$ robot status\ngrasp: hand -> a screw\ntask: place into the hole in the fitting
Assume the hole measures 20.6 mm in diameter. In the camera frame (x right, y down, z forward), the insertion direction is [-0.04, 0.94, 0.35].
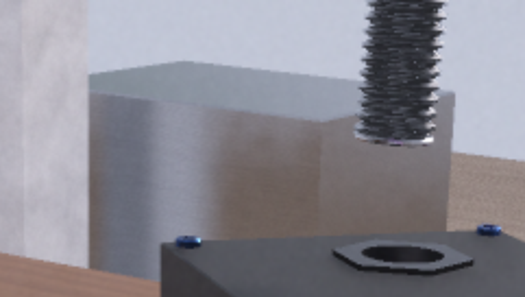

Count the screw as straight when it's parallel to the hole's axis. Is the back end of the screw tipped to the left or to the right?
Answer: right

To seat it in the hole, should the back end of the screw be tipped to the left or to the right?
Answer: left

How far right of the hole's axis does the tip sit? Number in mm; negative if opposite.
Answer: -3.9

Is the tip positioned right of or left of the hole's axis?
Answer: Left

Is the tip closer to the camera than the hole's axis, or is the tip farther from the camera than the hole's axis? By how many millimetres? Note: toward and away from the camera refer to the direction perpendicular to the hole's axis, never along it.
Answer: Hard to tell from this view: somewhere between 5.0 mm closer and 6.0 mm farther. A closer look or another angle would help.
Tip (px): (393, 139)
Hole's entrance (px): (402, 254)
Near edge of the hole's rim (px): (402, 263)
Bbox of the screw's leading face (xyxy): [355, 133, 431, 146]
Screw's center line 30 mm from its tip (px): (406, 10)
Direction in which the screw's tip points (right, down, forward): [-0.08, 0.93, 0.36]
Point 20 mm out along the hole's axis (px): (407, 172)
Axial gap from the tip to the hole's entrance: 28.1 mm
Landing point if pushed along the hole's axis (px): (386, 256)
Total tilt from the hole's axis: 2.3°
